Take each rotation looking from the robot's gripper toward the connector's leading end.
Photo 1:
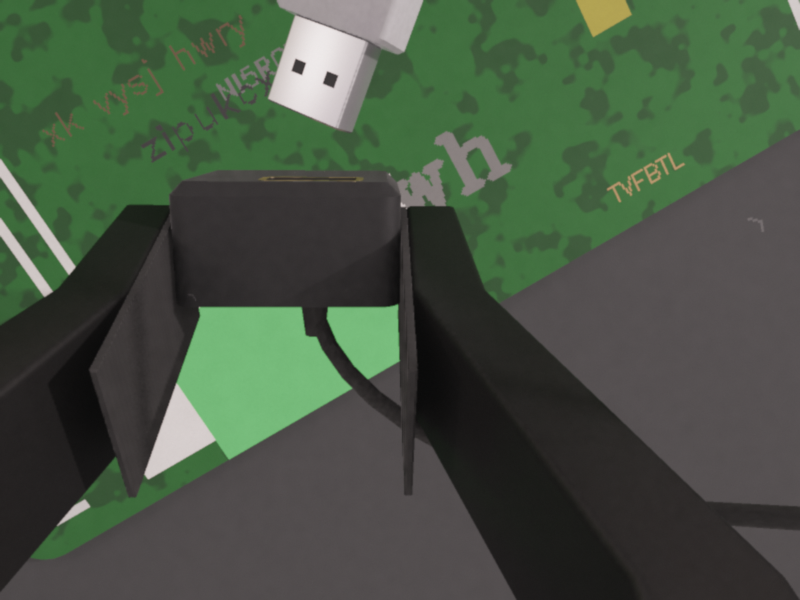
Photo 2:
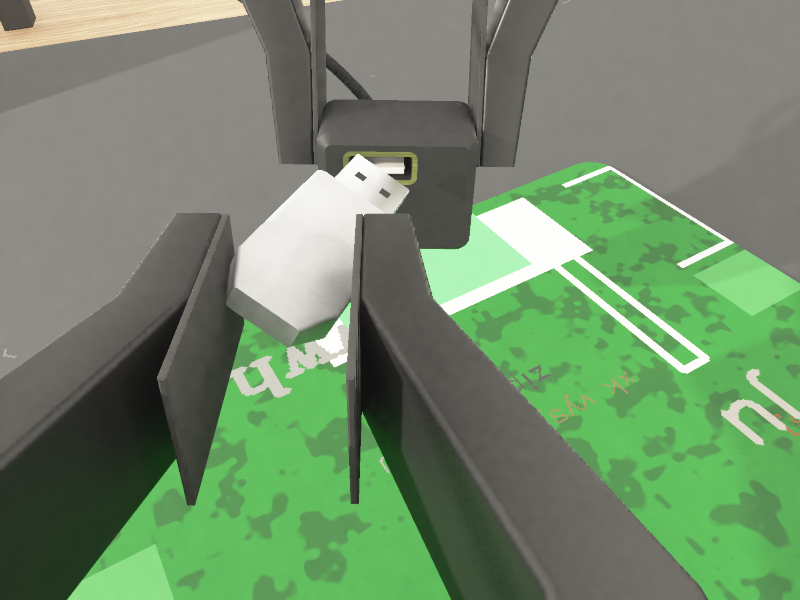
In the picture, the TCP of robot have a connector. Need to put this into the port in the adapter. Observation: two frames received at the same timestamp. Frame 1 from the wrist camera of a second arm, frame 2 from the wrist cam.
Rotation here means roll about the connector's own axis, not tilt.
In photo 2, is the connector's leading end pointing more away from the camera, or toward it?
Away
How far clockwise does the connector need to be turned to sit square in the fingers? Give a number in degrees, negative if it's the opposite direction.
-27.7
